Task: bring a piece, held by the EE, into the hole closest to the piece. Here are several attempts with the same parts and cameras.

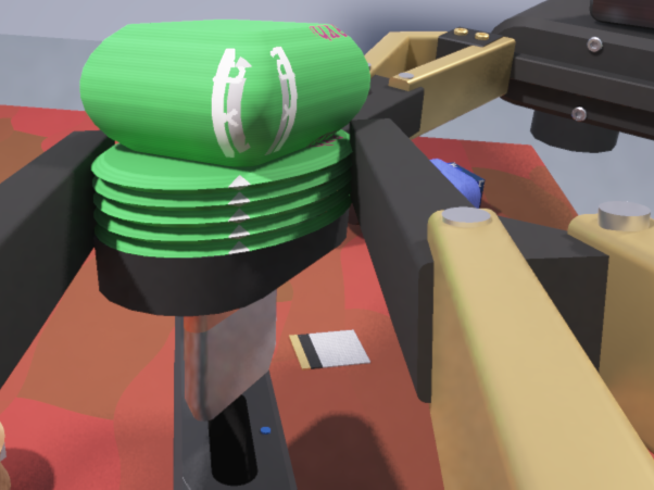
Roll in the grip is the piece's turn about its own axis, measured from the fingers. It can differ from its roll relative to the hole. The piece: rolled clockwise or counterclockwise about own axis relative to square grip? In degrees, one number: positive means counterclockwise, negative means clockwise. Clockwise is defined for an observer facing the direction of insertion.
-30

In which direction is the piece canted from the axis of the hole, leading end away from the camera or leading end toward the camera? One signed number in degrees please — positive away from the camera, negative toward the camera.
0

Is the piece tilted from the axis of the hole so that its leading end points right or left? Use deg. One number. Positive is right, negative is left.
1

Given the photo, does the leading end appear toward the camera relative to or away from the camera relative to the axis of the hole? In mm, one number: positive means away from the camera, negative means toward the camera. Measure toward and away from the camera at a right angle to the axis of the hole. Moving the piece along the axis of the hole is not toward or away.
-3

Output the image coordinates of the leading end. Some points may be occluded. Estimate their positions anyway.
[233, 390]

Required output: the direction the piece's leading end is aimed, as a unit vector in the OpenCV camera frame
[-0.02, 0.97, 0.25]

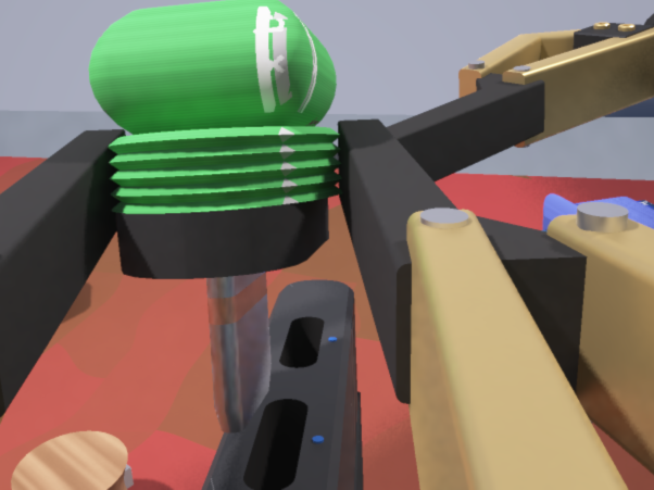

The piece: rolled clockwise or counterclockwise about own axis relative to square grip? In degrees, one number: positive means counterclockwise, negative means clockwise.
-11

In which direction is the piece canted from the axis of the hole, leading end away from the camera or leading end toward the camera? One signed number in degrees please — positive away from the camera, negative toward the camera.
-8

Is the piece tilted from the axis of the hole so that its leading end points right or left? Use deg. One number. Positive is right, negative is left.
0

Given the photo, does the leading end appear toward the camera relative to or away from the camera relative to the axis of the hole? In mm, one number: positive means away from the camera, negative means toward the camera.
1

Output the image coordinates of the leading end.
[246, 408]

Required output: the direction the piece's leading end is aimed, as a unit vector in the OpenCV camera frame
[0.06, 1.00, 0.02]
